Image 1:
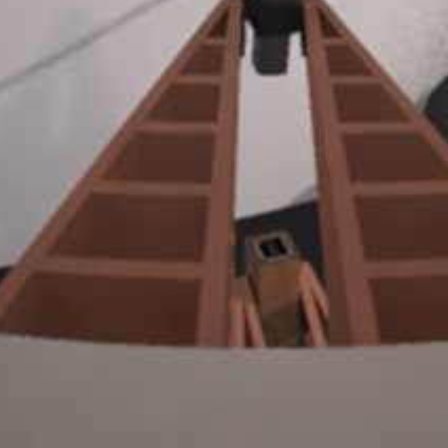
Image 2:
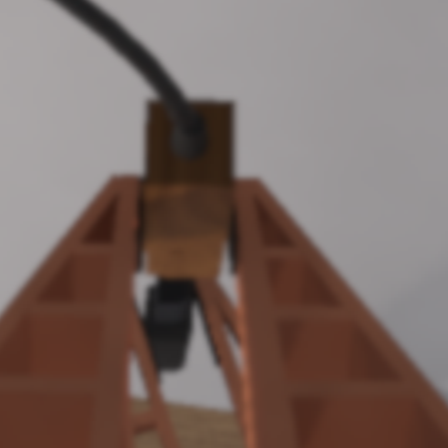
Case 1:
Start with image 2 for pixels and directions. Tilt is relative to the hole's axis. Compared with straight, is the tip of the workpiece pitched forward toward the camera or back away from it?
The tip is pitched back away from the camera.
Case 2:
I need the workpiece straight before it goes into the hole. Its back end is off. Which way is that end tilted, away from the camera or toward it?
Toward the camera.
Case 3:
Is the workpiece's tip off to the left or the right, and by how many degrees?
The right, 2°
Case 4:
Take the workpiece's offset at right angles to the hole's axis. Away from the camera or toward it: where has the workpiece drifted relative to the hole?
Away from it
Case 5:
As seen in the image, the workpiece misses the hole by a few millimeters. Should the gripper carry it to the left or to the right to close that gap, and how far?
To the right, 1.3 mm
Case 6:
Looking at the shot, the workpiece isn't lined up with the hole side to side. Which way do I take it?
Right
